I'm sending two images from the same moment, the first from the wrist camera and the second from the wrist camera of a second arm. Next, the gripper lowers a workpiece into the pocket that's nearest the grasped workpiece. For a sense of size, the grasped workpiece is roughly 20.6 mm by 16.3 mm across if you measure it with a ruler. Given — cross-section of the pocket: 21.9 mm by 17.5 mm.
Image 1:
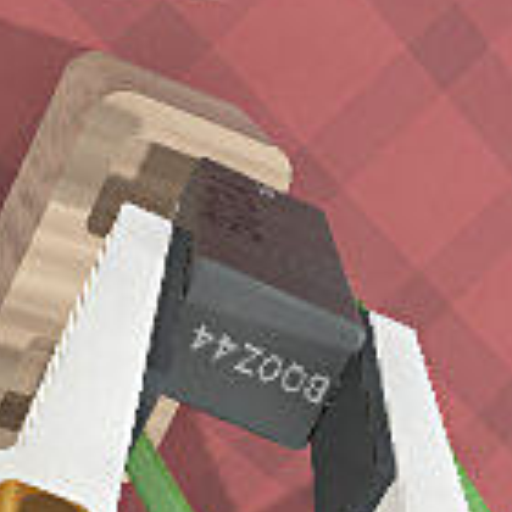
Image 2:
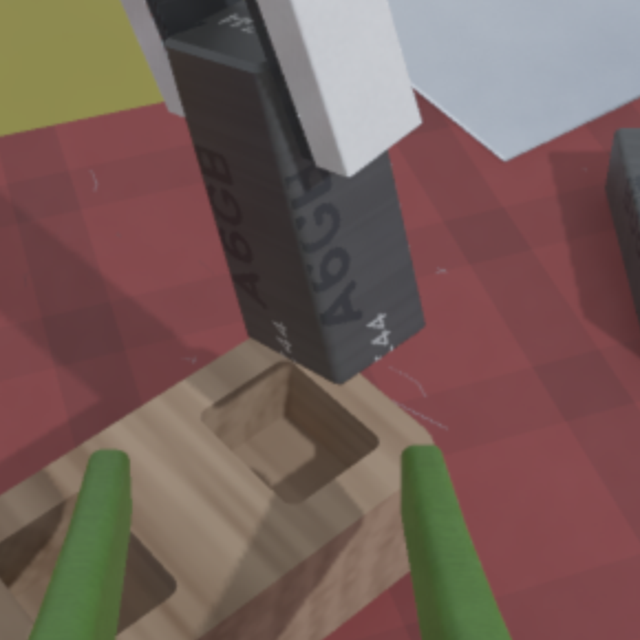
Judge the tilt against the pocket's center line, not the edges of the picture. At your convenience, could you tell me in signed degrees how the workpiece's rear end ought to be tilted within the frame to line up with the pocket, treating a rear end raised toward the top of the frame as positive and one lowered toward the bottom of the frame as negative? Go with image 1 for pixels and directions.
-7.6°
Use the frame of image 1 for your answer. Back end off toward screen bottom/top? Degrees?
Toward screen top, 7.6°
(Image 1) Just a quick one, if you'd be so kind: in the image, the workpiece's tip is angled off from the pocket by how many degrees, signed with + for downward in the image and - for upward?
+7.6°
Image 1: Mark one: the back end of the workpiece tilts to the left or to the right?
left
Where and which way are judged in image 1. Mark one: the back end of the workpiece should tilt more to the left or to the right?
right
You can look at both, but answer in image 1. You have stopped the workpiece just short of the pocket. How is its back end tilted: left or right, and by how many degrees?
Left, 15.6°
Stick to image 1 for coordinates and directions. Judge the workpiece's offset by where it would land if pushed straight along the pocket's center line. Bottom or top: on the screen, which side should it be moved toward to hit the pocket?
bottom
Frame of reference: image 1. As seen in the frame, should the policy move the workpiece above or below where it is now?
Below
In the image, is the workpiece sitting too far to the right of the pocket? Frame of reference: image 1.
Yes
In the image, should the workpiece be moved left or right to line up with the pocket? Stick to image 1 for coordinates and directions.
Left
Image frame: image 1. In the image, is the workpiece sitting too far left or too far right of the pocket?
Right
